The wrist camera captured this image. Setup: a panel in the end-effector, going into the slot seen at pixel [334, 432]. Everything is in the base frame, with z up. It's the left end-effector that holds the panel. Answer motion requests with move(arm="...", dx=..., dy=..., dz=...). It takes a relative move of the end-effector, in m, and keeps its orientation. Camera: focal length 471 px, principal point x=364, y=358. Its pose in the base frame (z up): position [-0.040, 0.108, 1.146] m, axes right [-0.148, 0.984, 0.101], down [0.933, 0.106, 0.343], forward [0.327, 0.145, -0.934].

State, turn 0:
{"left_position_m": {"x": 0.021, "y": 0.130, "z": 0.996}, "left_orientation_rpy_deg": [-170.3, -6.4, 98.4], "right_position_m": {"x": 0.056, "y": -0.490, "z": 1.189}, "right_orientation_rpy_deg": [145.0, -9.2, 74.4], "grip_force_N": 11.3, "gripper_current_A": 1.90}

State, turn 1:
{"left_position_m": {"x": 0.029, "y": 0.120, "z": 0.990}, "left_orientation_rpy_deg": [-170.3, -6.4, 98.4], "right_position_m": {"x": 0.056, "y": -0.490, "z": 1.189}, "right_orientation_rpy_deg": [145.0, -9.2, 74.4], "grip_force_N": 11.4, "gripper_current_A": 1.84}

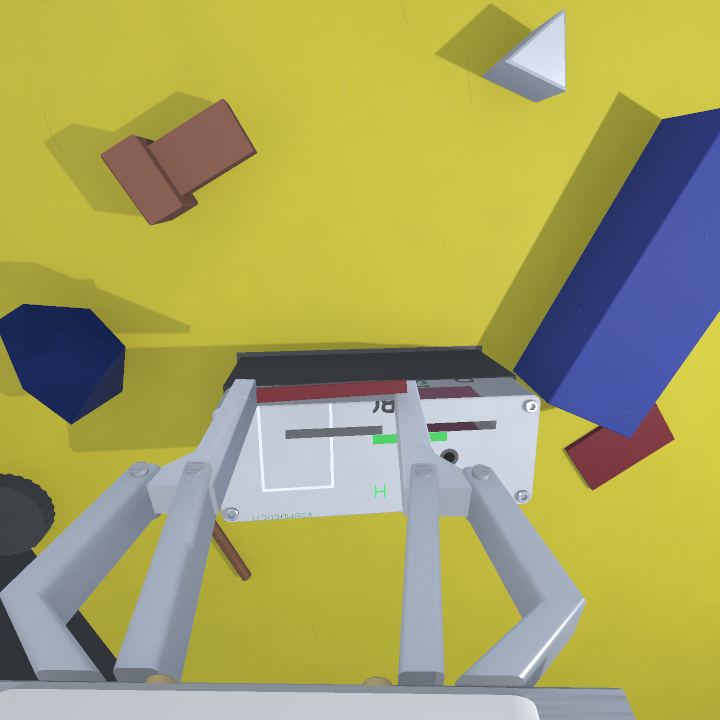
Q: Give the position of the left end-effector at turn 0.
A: {"x": 0.021, "y": 0.130, "z": 0.996}
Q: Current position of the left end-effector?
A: {"x": 0.029, "y": 0.120, "z": 0.990}
